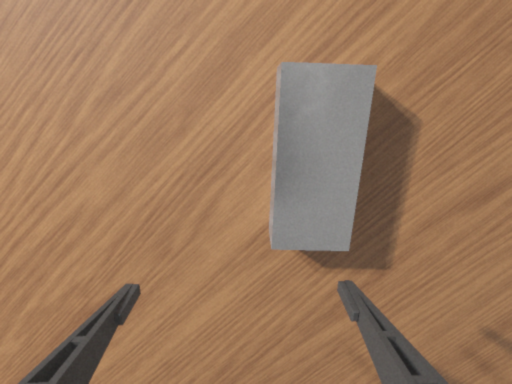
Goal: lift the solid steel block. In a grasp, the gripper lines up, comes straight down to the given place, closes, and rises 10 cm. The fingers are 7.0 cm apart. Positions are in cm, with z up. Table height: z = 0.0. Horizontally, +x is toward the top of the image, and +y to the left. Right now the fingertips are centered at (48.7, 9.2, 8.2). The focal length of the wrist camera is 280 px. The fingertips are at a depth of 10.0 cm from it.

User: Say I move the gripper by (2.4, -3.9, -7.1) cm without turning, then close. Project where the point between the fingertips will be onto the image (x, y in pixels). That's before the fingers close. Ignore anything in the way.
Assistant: (311, 171)

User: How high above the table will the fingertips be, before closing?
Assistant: 1.0 cm

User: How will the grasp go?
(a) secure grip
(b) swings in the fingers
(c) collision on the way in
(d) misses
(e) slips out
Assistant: a

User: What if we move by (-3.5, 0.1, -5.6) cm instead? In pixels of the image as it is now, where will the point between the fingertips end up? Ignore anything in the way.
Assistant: (242, 276)

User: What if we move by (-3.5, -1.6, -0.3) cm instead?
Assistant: (280, 353)
